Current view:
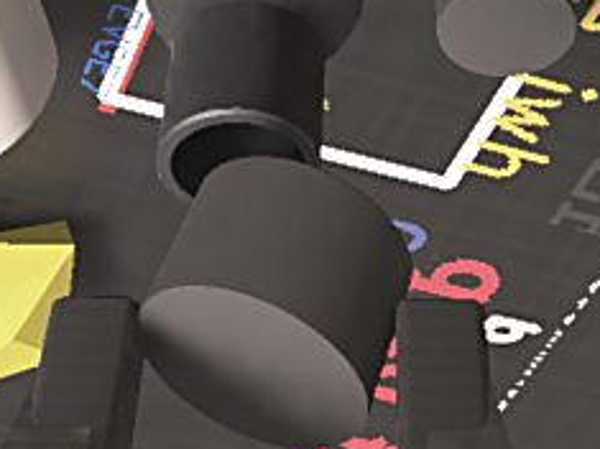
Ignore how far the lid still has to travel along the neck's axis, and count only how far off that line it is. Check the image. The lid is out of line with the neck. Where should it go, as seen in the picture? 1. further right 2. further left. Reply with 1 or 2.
2

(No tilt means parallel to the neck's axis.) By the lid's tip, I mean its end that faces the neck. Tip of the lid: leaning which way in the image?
Right

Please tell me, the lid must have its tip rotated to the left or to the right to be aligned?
To the left.

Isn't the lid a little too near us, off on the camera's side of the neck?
Yes

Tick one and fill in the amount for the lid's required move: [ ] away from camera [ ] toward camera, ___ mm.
Away from camera, 2.8 mm
